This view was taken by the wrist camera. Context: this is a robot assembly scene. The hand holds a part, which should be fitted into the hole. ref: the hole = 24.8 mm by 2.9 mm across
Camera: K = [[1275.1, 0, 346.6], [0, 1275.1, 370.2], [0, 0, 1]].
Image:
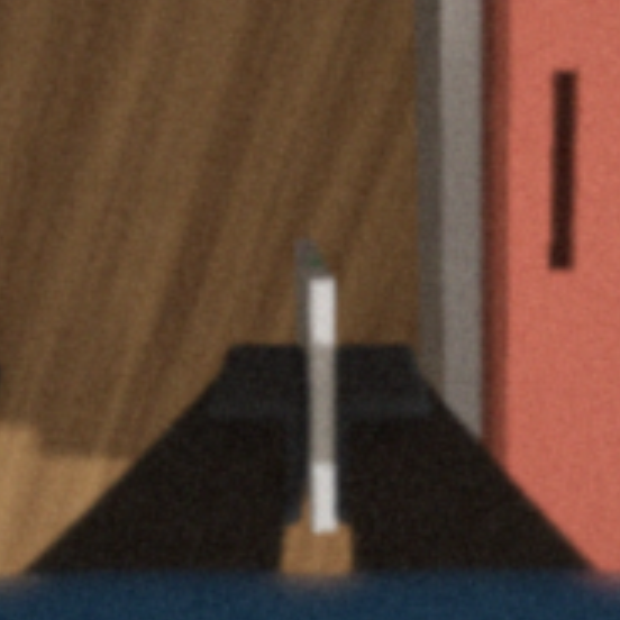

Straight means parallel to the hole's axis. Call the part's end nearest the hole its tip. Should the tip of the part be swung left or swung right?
It should be swung right.
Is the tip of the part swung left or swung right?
It's swung left.
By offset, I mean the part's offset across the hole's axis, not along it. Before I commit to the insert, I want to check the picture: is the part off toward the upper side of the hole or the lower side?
It's off toward the lower side in the picture.
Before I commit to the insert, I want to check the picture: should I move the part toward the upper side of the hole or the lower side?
Move it toward the upper side in the picture.
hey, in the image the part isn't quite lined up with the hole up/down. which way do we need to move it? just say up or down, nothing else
up
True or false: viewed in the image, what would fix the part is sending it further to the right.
True
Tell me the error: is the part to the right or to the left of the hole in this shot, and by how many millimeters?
To the left, 31.8 millimeters
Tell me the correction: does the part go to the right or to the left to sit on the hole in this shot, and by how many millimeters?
To the right, 31.8 millimeters
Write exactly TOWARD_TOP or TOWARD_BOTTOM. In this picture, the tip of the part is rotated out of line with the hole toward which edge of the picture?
TOWARD_BOTTOM
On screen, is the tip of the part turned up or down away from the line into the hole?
down
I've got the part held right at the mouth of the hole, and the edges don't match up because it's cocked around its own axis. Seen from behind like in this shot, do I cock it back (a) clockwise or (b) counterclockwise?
b
